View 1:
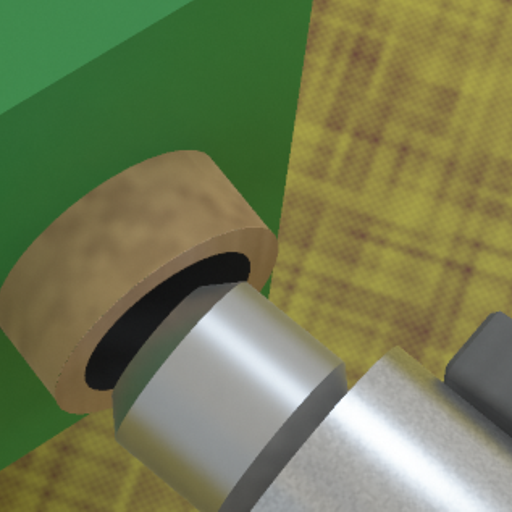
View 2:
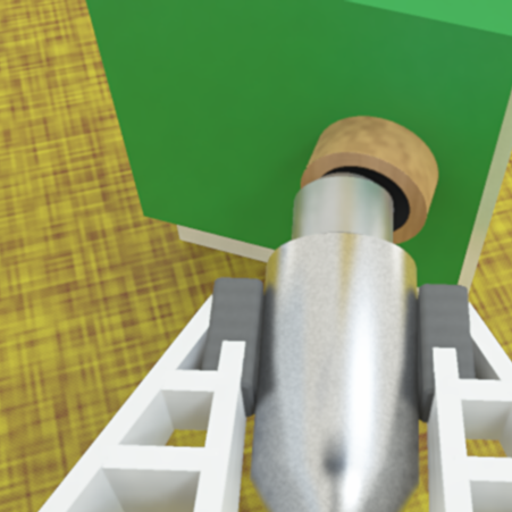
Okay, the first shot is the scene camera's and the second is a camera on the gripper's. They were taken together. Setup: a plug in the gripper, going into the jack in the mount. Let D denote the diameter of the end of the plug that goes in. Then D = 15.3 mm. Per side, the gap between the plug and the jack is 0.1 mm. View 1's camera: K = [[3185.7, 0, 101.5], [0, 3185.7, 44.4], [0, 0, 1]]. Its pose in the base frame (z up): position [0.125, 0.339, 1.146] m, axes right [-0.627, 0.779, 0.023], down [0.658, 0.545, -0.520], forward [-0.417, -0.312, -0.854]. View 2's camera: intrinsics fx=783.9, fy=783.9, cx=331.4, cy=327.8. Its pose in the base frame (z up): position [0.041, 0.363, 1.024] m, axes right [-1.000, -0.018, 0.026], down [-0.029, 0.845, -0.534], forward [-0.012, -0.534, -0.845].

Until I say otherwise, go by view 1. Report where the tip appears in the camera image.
(158, 342)
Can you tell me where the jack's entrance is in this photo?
(167, 321)
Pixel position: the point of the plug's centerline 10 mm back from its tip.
(261, 427)
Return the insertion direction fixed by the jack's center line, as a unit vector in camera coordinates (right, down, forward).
[-0.58, -0.70, 0.41]
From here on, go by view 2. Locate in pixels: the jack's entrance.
(362, 201)
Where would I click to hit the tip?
(343, 193)
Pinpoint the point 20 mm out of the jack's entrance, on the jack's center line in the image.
(326, 299)
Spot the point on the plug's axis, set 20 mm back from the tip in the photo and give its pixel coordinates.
(340, 308)
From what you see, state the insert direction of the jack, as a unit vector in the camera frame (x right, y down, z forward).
[0.29, -0.80, 0.52]
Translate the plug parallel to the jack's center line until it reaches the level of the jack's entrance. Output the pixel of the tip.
(347, 183)
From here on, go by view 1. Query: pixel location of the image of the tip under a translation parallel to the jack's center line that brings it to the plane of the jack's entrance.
(140, 320)
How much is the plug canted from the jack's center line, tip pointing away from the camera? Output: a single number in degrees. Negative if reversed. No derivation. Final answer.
-11.9
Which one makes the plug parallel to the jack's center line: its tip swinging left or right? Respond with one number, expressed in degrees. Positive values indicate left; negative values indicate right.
-12.0
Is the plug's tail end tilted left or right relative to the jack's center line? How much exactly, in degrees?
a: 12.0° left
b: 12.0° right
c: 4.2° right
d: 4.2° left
b
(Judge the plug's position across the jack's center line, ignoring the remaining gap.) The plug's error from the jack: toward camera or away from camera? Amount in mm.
Toward camera, 3.9 mm.
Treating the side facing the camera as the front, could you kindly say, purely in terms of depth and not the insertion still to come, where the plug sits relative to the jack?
In front of it
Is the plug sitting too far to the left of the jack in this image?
Yes
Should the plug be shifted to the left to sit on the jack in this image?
No
